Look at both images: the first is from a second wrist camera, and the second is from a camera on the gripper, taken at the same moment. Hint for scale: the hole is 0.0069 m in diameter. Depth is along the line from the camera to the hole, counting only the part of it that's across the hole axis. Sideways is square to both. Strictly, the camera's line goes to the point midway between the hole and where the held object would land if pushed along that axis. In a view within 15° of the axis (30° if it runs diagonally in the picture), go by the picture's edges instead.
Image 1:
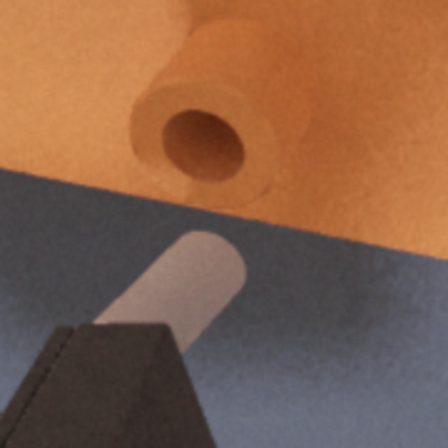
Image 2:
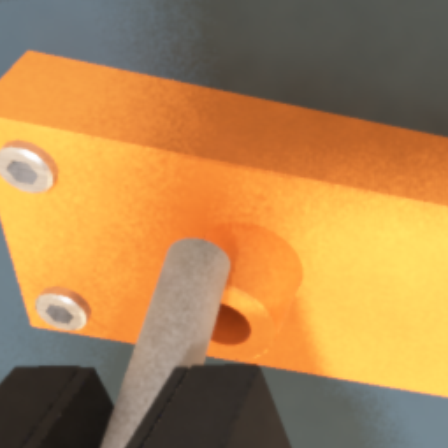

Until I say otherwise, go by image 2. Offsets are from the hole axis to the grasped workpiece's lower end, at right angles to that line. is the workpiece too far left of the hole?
yes
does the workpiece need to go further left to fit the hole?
no
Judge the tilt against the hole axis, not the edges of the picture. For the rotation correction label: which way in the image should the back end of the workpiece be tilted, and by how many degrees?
Left, 8°
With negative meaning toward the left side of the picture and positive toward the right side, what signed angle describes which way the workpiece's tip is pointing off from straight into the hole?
-8°
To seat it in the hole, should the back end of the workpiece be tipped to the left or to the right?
left
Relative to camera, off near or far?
Near
